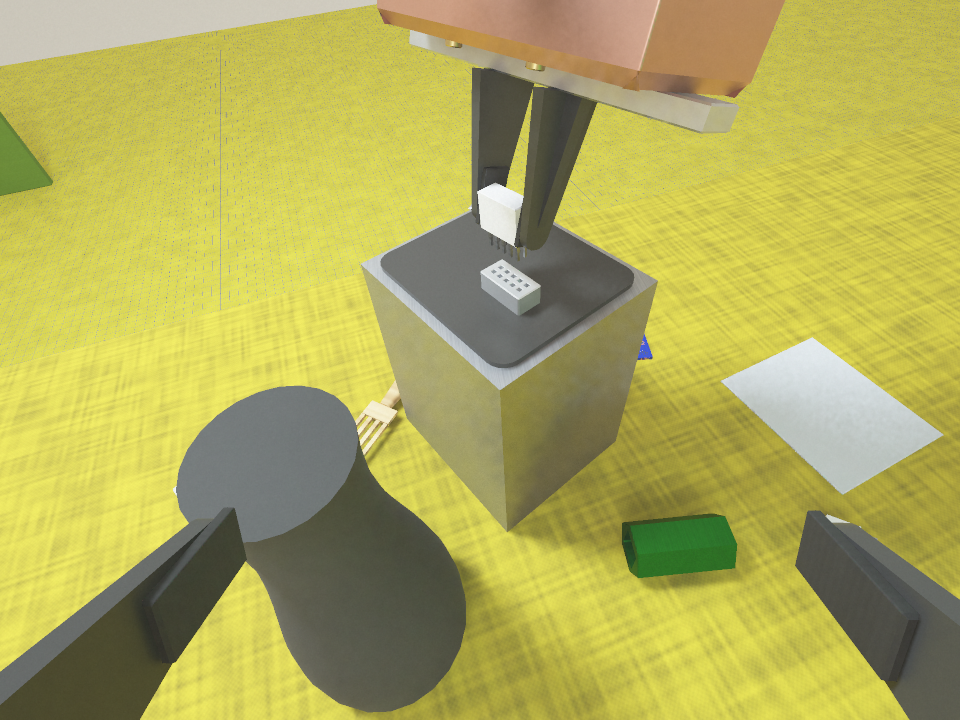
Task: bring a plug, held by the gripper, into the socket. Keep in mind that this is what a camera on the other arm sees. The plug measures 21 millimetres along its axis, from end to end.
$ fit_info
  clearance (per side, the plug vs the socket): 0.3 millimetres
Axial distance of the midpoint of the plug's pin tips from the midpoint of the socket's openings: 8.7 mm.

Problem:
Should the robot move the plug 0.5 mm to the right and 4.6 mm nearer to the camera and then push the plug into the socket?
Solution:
Yes. It's already straight, so go ahead.
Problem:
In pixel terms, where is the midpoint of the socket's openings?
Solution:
(510, 277)
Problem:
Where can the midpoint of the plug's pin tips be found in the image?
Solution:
(507, 250)
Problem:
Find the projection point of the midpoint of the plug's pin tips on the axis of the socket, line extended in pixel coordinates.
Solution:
(509, 258)
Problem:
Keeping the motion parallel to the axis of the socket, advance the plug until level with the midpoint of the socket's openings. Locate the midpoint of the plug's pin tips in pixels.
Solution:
(508, 269)
